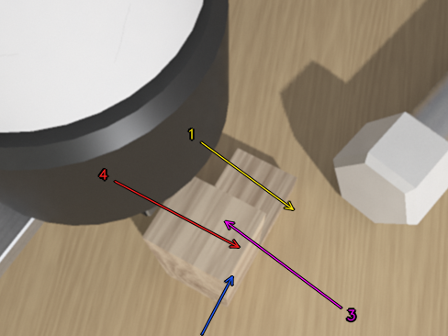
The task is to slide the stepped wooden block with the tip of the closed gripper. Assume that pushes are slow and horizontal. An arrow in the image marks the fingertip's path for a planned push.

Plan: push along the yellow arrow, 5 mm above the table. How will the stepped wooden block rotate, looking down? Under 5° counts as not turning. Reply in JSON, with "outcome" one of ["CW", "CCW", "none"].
{"outcome": "CW"}
